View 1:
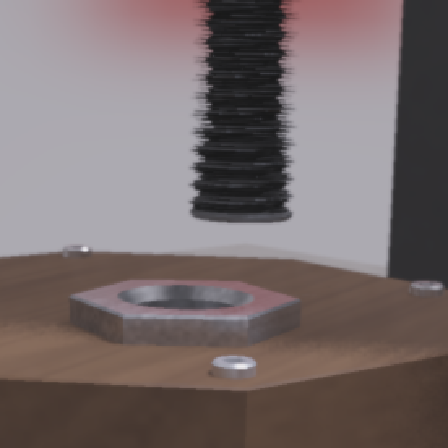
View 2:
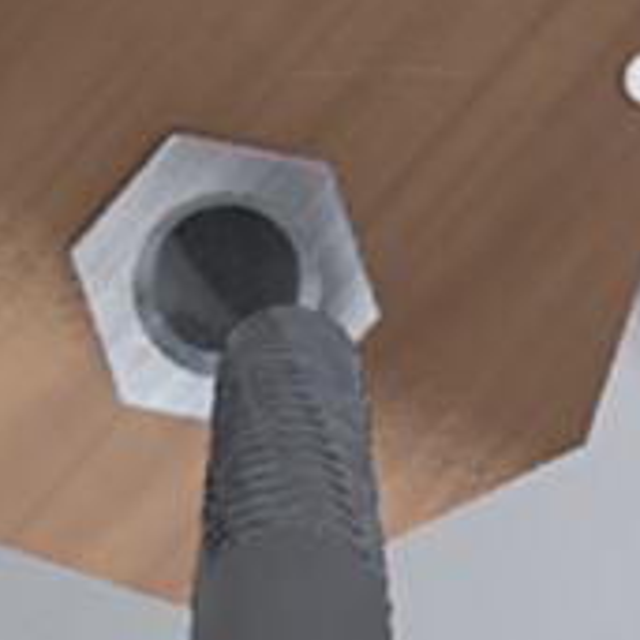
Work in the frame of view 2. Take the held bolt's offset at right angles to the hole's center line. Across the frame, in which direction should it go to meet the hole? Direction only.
left

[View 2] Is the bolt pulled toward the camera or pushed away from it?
pushed

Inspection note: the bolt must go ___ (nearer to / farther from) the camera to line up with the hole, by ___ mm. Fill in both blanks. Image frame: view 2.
Nearer to, 4.4 mm
